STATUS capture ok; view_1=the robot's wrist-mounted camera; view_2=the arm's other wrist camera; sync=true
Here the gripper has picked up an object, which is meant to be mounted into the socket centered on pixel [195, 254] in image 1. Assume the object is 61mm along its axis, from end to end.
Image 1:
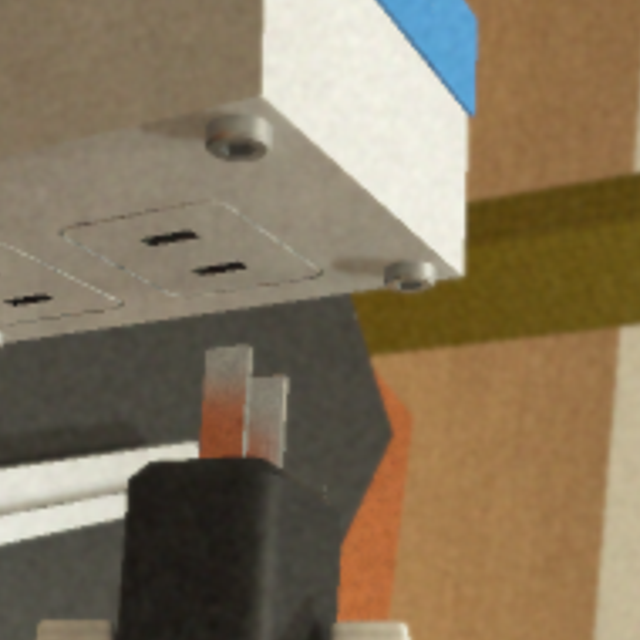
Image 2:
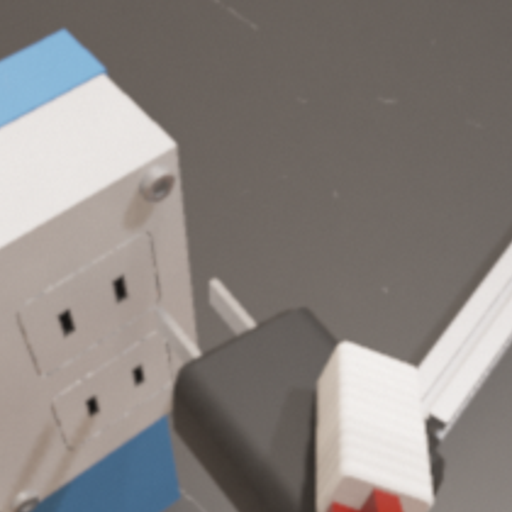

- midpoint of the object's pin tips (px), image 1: (248, 362)
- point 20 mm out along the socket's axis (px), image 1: (191, 406)
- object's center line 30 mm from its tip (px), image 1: (234, 574)
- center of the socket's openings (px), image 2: (93, 306)
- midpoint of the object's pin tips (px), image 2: (185, 302)
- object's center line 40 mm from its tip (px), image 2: (307, 448)
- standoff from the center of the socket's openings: 0.0109 m
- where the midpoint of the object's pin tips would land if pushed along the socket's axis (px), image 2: (151, 268)
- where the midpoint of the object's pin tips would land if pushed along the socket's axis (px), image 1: (250, 285)
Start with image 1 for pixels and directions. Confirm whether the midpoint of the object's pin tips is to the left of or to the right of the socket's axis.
right
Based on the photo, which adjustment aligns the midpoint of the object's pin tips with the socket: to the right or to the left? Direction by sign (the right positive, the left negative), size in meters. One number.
-0.0076
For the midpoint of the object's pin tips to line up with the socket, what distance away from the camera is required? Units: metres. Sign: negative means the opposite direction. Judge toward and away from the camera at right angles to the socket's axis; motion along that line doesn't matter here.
-0.0119
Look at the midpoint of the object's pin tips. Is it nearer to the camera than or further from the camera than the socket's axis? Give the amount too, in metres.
further, 0.0119 m
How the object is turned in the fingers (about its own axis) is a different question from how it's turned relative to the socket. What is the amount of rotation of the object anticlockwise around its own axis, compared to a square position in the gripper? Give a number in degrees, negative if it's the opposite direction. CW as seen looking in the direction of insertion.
25
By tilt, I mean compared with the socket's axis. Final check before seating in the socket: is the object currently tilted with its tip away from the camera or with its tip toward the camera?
It is tilted with its tip 3° away from the camera.
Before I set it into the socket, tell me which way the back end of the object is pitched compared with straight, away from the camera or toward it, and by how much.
Toward the camera by 3°
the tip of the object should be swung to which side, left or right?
left
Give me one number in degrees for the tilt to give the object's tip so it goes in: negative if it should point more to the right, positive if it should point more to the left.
+2°
